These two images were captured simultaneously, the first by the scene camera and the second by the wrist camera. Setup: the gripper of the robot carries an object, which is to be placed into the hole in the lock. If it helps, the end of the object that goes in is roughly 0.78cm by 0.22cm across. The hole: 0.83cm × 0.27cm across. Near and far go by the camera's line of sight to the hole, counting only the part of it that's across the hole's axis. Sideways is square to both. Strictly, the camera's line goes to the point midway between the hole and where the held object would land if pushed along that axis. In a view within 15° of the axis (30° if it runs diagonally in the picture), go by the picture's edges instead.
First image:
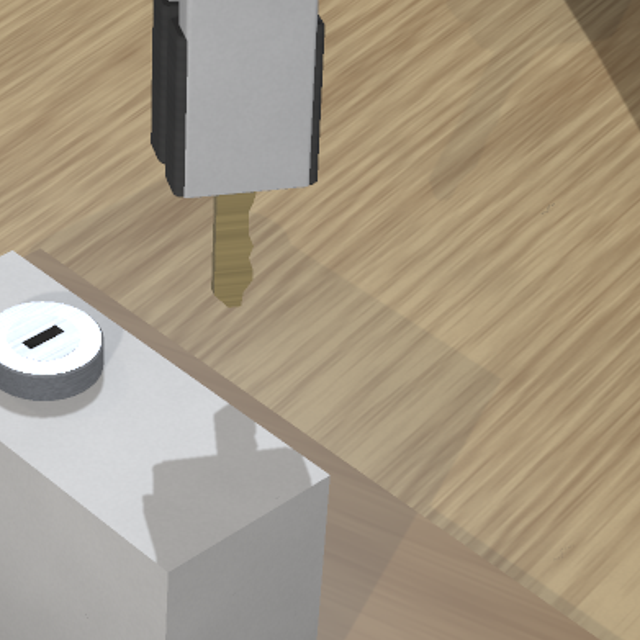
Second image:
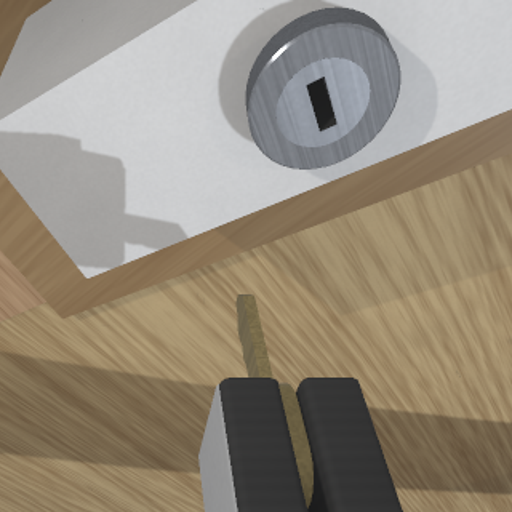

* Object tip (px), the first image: (233, 303)
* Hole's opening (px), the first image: (43, 337)
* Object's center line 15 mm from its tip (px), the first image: (235, 233)
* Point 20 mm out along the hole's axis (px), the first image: (43, 251)
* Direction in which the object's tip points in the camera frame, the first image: [0.04, 0.87, 0.49]
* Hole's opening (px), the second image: (321, 105)
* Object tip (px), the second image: (242, 298)
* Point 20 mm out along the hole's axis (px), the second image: (344, 178)
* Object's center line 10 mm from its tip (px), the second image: (250, 336)
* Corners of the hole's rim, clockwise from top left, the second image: (305, 85), (324, 76), (337, 124), (319, 131)
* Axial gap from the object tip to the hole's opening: 8.4 mm
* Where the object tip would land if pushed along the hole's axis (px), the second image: (239, 270)
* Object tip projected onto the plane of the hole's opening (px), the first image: (231, 339)
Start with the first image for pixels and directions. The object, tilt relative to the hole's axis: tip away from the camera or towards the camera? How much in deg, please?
5° towards
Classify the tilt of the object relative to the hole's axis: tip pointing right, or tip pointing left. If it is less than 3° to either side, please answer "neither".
neither
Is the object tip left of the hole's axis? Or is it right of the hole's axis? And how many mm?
34.7 mm right
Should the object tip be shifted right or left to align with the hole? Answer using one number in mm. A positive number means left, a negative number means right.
34.7
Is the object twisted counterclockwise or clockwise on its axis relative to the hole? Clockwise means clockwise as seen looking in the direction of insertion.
Clockwise
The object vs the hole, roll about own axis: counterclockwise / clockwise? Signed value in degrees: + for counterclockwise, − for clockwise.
-30
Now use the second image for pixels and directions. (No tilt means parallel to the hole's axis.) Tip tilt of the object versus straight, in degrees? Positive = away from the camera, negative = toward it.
-2°
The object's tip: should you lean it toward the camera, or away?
away
